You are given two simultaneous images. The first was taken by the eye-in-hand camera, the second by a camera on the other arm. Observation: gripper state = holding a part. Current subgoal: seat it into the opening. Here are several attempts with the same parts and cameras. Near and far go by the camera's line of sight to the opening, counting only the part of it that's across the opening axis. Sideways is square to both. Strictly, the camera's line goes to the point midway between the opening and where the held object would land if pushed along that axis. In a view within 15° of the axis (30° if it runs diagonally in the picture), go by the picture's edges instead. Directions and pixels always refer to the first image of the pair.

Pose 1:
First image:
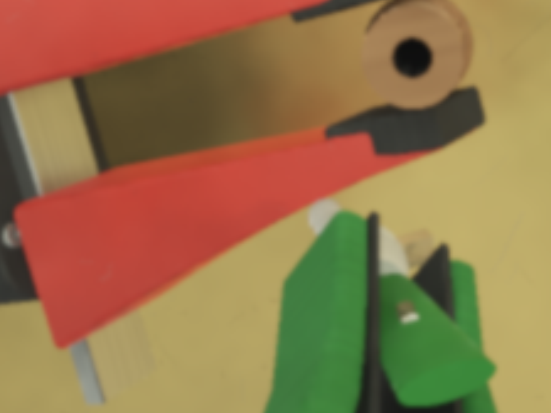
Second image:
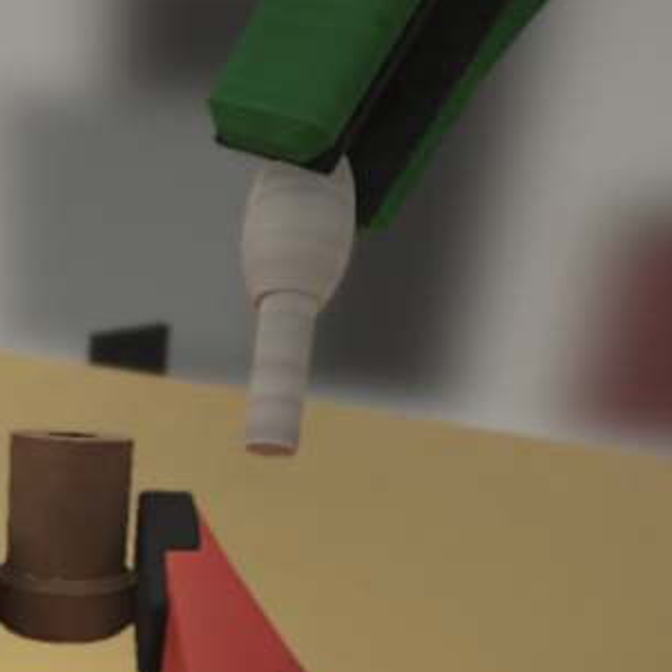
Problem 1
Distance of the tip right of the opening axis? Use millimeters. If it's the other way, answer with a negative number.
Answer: -13
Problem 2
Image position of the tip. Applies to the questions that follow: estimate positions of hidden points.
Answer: [325, 215]
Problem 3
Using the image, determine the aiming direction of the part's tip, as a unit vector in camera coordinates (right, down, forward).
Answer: [-0.25, -0.16, 0.96]
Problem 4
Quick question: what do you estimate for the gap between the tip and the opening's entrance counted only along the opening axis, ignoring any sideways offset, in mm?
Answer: 1 mm

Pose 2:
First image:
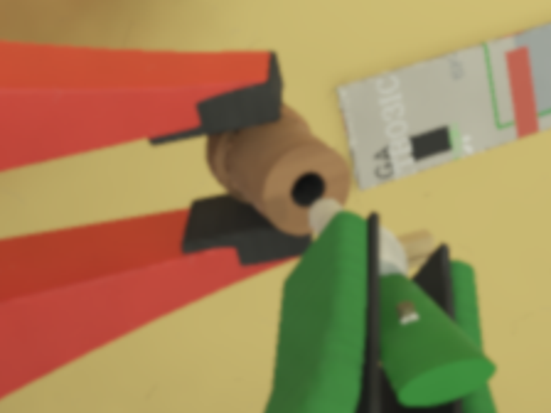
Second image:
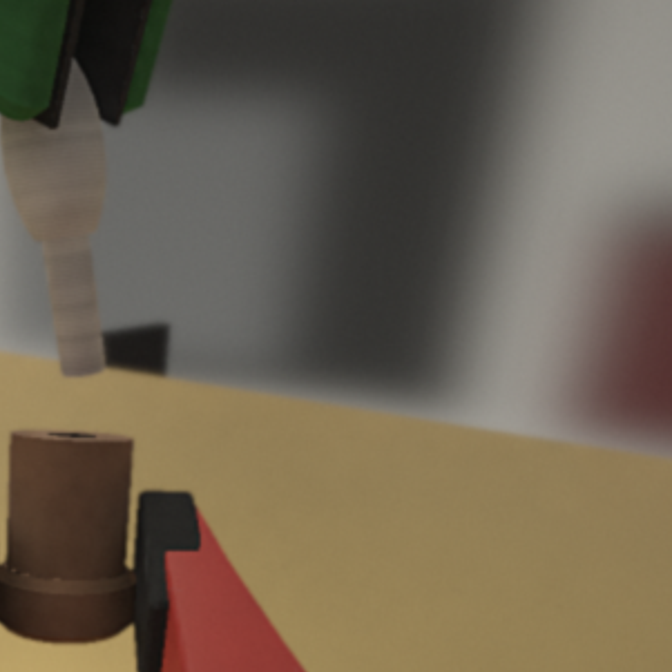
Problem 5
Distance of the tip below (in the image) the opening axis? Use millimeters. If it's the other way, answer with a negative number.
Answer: 1
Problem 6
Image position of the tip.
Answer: [325, 215]
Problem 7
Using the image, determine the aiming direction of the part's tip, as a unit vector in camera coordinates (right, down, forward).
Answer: [-0.25, -0.16, 0.96]
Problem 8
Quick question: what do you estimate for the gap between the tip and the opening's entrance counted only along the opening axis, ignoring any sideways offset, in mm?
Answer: 8 mm

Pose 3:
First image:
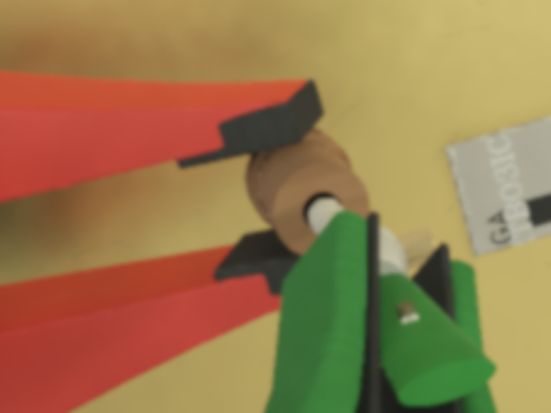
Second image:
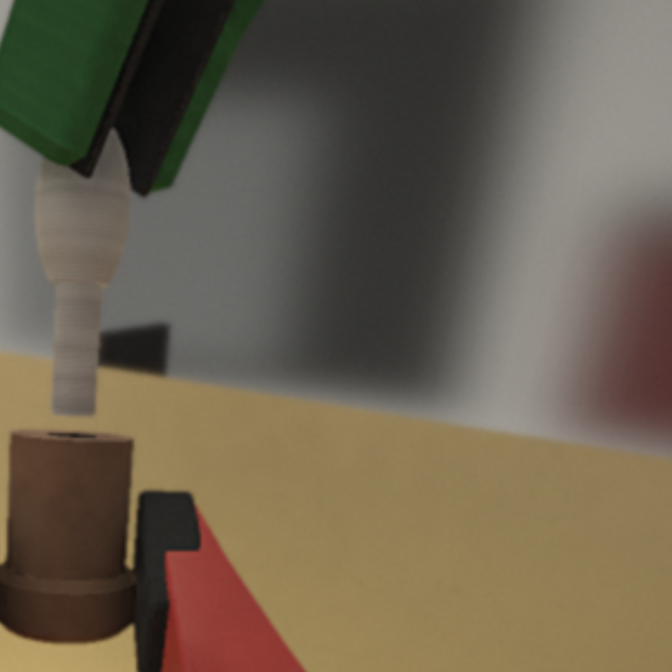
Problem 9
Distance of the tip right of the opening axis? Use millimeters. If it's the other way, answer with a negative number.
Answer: 0
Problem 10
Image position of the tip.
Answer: [325, 215]
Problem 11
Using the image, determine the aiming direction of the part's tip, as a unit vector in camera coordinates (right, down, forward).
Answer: [-0.25, -0.16, 0.96]
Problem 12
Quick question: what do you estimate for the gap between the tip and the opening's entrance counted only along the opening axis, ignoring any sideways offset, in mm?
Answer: 2 mm

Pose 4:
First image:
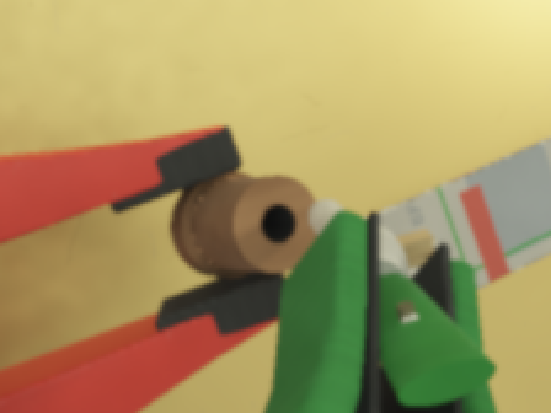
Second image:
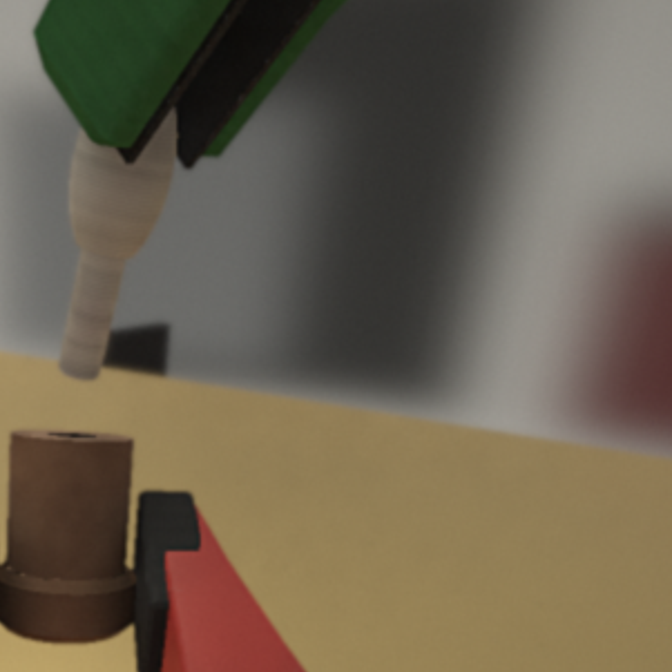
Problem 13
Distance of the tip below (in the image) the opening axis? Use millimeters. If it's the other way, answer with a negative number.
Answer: -1
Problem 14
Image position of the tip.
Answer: [325, 215]
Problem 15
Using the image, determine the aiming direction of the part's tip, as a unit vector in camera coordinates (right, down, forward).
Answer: [-0.25, -0.16, 0.96]
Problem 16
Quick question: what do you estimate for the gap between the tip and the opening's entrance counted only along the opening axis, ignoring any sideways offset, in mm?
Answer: 8 mm

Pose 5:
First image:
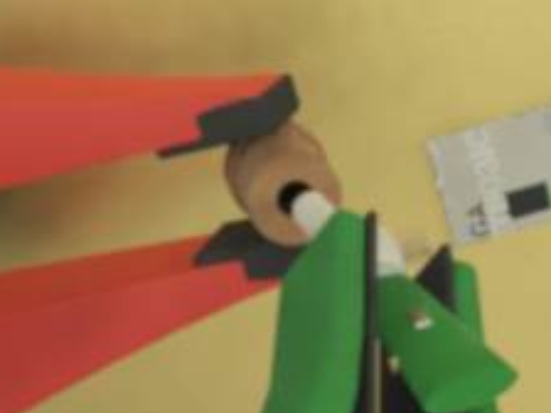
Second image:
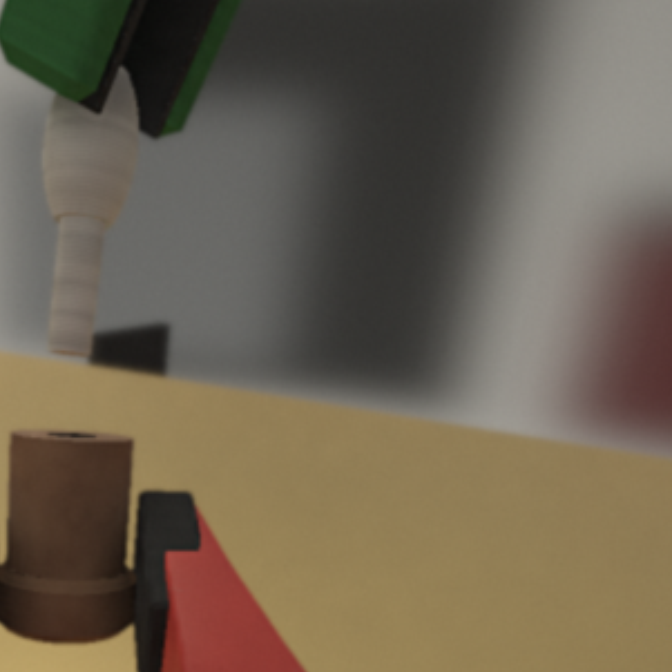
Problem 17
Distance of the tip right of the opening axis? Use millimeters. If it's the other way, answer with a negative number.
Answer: 0
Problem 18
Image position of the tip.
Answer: [309, 208]
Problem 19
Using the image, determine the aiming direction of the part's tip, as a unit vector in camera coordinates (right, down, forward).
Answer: [-0.33, -0.20, 0.92]
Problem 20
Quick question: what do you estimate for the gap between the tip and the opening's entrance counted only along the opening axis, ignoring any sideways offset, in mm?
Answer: 10 mm

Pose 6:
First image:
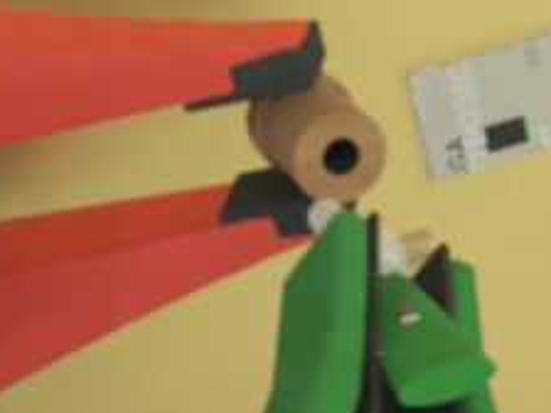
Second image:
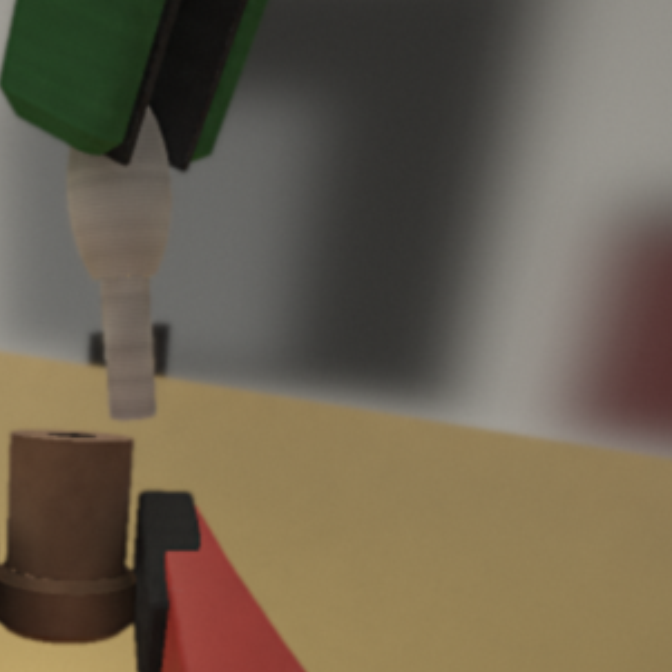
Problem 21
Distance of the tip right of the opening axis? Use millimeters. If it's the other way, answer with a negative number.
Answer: -4
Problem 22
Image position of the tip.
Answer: [325, 215]
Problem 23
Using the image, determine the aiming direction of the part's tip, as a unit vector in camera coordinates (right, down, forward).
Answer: [-0.25, -0.16, 0.96]
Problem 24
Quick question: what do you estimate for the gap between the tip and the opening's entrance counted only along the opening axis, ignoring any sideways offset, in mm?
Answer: 3 mm
